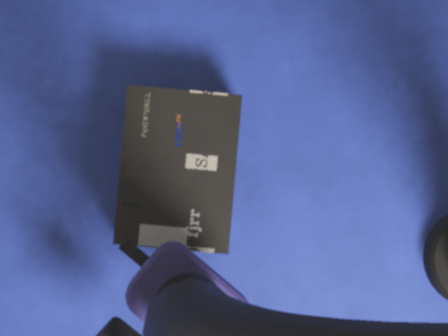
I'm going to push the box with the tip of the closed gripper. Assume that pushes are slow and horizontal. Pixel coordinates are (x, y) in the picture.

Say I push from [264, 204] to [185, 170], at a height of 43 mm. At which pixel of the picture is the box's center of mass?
[177, 169]

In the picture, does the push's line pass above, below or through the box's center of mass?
Through it

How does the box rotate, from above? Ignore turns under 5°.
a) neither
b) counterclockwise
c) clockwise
a
